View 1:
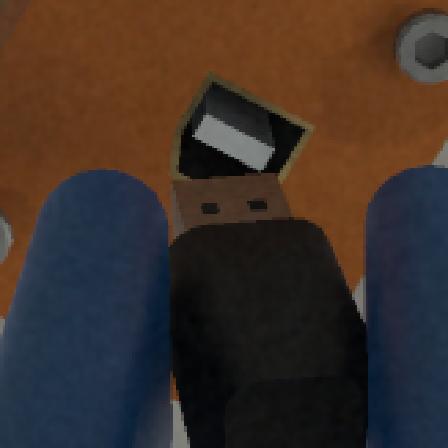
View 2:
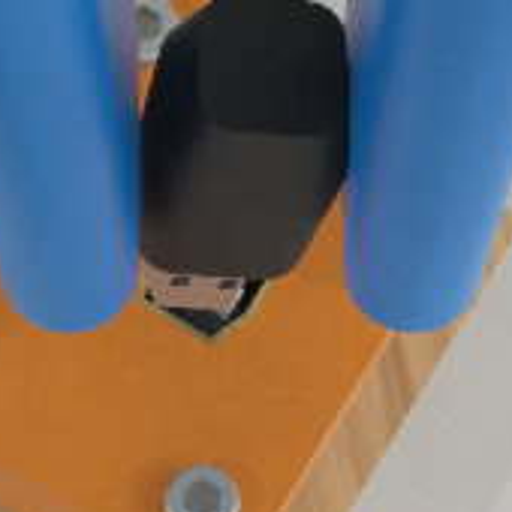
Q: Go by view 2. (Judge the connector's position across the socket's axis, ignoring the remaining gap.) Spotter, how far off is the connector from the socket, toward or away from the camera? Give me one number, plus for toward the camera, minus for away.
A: +2 mm
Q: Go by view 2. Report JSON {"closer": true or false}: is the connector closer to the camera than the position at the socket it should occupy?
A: {"closer": true}
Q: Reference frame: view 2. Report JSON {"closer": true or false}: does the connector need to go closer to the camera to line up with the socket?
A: {"closer": false}
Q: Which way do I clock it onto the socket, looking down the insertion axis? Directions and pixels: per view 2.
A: Clockwise
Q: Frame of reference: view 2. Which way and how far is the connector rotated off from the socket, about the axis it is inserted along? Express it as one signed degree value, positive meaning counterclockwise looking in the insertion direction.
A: +31°
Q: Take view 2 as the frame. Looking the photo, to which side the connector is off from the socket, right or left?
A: Left
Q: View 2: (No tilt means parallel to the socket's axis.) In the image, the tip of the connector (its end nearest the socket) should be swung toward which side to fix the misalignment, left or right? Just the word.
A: right
